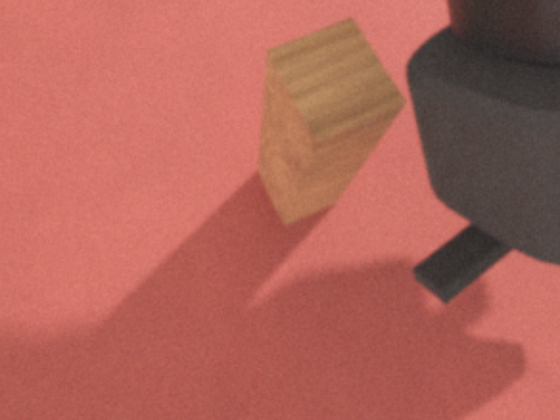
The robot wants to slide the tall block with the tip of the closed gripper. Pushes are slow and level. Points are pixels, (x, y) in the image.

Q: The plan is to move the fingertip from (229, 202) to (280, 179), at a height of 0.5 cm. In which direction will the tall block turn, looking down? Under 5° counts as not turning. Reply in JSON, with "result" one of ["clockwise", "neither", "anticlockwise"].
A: {"result": "clockwise"}
